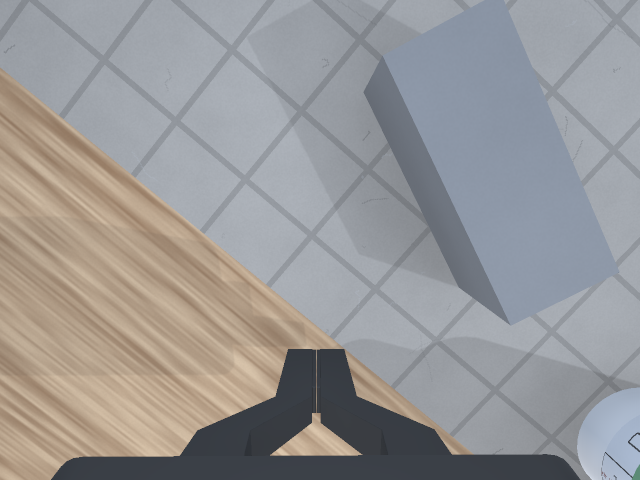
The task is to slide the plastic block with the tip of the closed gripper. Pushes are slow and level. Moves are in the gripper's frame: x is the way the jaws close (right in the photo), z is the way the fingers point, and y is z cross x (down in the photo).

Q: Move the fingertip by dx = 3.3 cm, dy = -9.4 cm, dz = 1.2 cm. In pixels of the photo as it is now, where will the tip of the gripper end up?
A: (412, 94)

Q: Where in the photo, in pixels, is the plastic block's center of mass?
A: (475, 170)

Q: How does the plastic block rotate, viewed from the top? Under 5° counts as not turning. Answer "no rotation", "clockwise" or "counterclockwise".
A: clockwise

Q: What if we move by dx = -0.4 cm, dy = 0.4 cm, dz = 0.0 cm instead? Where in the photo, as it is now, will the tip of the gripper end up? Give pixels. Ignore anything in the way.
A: (305, 370)

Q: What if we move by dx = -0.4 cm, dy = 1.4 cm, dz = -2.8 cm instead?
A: (303, 449)
